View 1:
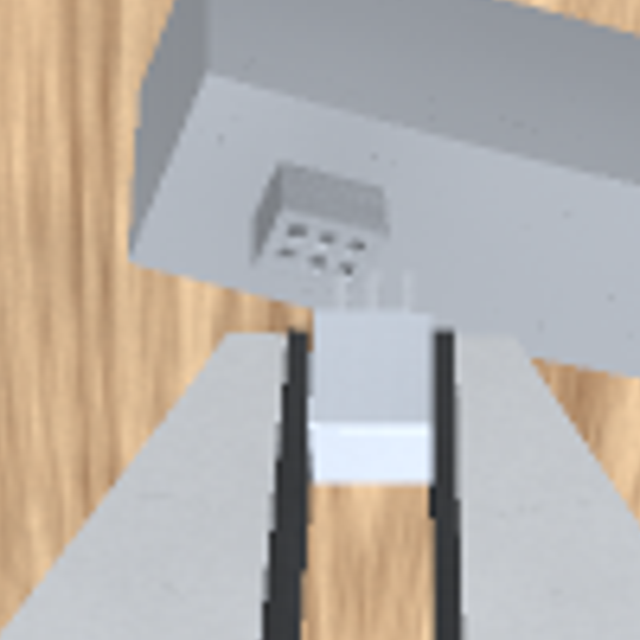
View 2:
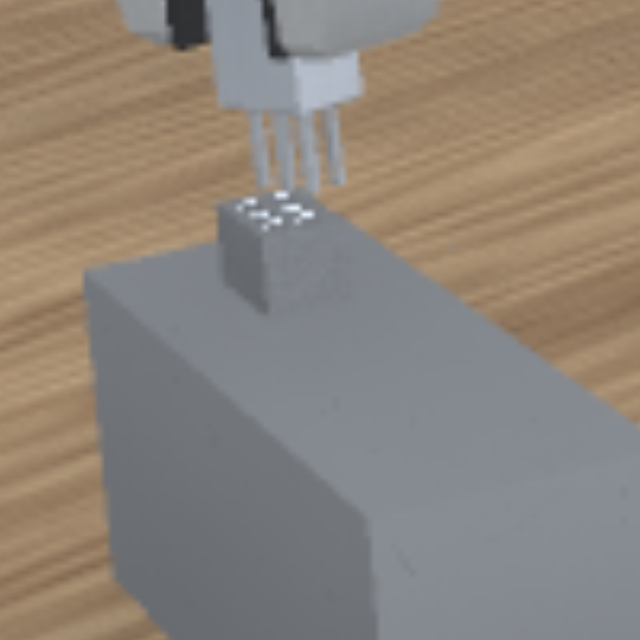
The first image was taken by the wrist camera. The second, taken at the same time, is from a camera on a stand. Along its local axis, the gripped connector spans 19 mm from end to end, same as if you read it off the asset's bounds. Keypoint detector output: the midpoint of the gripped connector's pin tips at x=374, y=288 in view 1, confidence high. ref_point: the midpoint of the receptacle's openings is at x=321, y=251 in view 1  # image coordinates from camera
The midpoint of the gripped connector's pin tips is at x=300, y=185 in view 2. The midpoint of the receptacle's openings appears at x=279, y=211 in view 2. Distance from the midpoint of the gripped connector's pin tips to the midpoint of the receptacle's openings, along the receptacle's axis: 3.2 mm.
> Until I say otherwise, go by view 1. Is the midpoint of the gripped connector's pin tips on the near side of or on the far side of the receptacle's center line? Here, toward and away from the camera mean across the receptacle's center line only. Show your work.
View 1: tip at x=374, y=288, receptacle at x=321, y=251
View 2: tip at x=300, y=185, receptacle at x=279, y=211
Let g be the gap along the axis, d the offset away from view 1's camera, and s the offset to the right in view 1
s ≈ 3.9 mm
In view 1 it looks 3.2 mm out along the axis: 0.66 g + 0.75 d - 0.01 s = 3.2
In view 2 it looks 1.7 mm out along the axis: 0.94 g - 0.23 d - 0.23 s = 1.7
Solving: g = 3.1 mm, d = 1.6 mm
=> Far side
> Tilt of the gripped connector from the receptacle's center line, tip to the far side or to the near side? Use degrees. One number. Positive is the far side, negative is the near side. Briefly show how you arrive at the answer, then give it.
If it were straight, the gripped connector would be seen about 42° from end-on
It's seen about 40° from end-on
Its back end leans 42 - 40 = 2° to the near side, so its tip points to the far side
=> +2
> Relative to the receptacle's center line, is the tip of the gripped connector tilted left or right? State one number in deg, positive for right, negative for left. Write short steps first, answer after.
Tip at x=374, y=288
10 mm back along its center line: x=372, y=373
If it were straight, that would be at x=384, y=375
The difference has a component of 12.0 px left
At about 13.53 px/mm, that's 12.0 / 13.53 = 0.9 mm
Its back end leans asin(0.9 / 10) = 5° that way, so its tip points right
=> +5
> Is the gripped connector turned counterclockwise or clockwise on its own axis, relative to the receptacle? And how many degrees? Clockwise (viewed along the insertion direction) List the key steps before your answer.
Across its tip, its midline runs from x=337, y=287 to x=412, y=288
Matched to the receptacle, that would run from x=339, y=277 to x=409, y=298
So it's rolled about 21° counterclockwise
=> Counterclockwise, 21°
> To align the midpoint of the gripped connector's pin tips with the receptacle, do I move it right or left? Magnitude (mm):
Left, 3.9 mm
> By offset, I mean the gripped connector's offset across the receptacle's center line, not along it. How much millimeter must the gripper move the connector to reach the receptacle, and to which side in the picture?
3.9 mm to the left
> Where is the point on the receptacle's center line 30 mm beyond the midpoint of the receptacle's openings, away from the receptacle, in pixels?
x=343, y=535
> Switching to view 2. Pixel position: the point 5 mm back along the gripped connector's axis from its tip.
x=292, y=117
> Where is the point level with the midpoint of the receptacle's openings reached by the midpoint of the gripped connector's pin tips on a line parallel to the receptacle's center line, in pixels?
x=304, y=227
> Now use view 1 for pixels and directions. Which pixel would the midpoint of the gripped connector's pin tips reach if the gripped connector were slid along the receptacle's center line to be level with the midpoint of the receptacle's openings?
x=372, y=262
